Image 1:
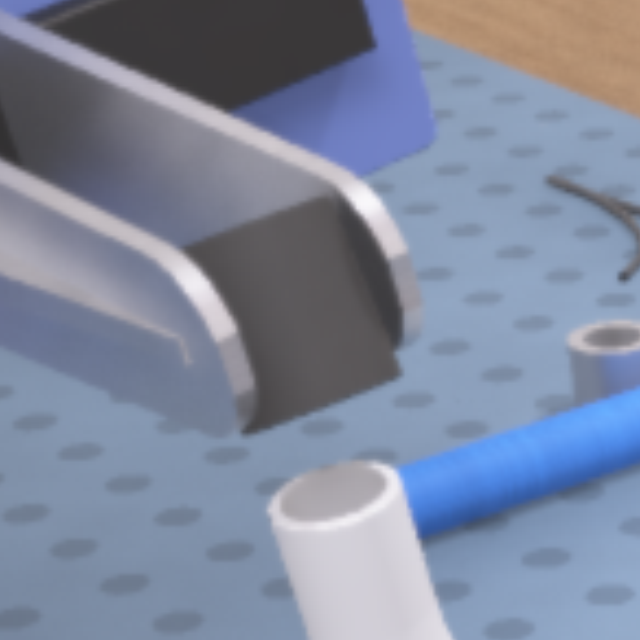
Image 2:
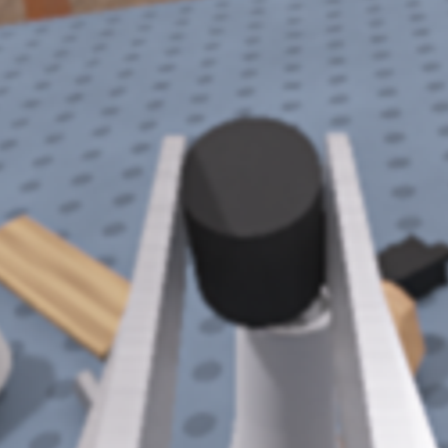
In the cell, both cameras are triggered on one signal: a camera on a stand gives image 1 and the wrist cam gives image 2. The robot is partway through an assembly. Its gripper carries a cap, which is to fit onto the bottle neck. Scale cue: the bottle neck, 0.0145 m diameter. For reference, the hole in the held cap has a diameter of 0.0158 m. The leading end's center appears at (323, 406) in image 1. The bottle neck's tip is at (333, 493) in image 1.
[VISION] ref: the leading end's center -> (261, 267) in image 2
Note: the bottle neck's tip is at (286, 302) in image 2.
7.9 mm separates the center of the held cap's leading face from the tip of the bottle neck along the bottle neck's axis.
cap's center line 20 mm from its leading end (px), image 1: (248, 230)
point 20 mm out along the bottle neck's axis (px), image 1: (282, 328)
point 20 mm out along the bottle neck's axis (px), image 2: (287, 173)
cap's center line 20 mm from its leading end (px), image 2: (250, 175)
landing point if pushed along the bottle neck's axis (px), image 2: (261, 319)
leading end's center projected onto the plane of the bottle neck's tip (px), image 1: (343, 469)
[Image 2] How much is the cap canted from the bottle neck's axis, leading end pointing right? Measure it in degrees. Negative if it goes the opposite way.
4
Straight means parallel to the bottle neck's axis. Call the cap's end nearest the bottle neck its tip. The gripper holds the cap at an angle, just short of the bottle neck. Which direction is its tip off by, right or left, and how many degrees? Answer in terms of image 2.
Right, 4 degrees
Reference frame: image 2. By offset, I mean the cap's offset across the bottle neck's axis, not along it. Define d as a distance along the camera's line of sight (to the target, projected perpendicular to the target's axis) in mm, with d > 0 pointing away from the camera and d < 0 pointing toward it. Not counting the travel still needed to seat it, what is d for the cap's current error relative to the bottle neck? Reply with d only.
-4
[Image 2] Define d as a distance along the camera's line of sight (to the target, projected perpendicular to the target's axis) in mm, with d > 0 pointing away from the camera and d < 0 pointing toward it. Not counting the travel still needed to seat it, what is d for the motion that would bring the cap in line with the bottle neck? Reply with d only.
4
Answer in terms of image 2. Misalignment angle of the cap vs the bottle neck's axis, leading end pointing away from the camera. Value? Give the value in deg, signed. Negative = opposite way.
24
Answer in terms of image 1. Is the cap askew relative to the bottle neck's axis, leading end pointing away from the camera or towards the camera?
towards
